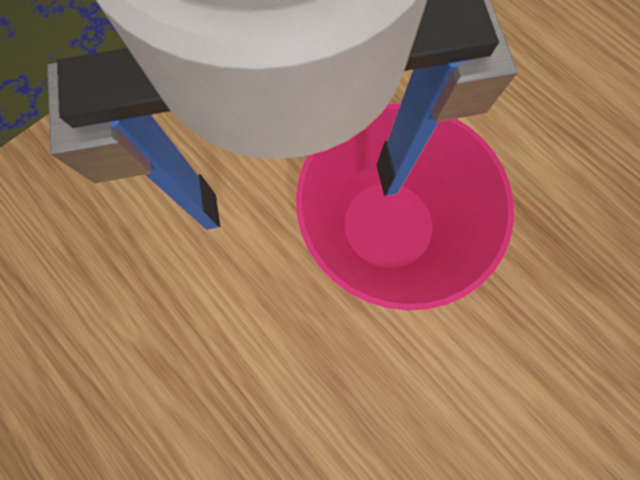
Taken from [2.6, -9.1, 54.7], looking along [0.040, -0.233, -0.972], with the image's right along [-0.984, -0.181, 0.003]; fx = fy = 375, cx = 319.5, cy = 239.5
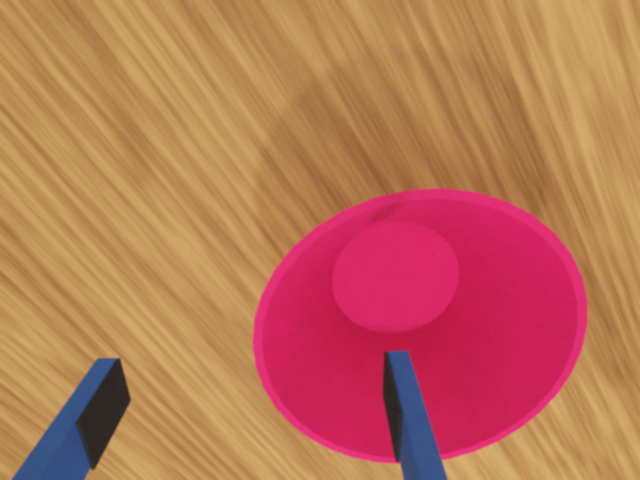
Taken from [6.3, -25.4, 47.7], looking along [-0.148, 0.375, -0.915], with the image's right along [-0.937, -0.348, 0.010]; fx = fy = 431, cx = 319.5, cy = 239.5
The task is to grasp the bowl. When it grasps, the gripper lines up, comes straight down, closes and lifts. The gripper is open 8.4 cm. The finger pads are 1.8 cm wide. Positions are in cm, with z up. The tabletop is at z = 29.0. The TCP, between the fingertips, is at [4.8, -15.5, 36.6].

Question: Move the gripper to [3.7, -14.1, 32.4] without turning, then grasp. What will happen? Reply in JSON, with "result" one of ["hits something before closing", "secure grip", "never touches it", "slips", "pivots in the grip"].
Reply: {"result": "pivots in the grip"}

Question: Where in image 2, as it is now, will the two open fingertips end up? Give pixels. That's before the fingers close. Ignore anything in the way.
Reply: [184, 342] and [378, 337]
